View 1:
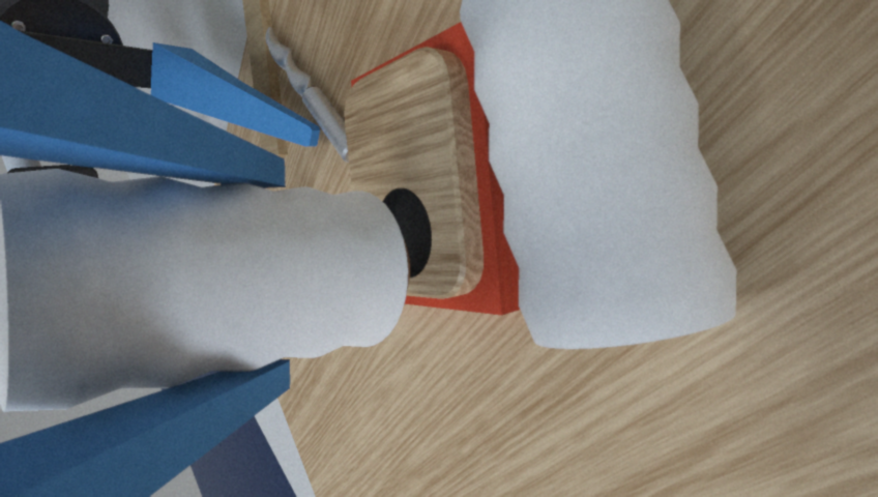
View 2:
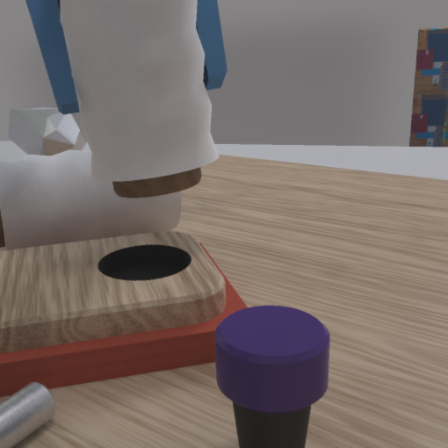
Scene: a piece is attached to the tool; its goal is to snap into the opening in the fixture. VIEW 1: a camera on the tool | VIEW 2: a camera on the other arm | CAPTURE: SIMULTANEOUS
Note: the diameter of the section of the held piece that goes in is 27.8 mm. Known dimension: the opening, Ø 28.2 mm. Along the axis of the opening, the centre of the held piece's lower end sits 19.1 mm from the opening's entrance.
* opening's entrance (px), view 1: (402, 233)
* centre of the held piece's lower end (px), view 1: (376, 267)
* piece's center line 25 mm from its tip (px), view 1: (290, 273)
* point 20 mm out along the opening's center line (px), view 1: (346, 239)
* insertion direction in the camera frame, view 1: [0.75, -0.11, 0.65]
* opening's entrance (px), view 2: (144, 261)
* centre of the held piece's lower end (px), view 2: (158, 186)
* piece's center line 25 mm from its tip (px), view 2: (144, 105)
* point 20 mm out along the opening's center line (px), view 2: (139, 197)
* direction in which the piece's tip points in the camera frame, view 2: [0.15, 0.95, 0.28]
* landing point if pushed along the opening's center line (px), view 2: (162, 243)
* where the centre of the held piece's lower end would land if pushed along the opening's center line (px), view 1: (431, 258)

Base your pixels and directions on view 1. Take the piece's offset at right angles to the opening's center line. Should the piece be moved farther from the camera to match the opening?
Yes

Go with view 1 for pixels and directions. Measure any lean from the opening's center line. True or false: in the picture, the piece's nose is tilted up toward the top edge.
False

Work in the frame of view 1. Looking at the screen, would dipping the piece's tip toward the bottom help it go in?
No

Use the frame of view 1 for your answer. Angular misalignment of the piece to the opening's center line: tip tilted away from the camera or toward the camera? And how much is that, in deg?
away, 4.8°

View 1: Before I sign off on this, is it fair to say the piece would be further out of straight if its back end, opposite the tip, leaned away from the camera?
No

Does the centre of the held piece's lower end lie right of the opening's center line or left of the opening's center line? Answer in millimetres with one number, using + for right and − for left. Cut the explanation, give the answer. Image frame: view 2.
5.9
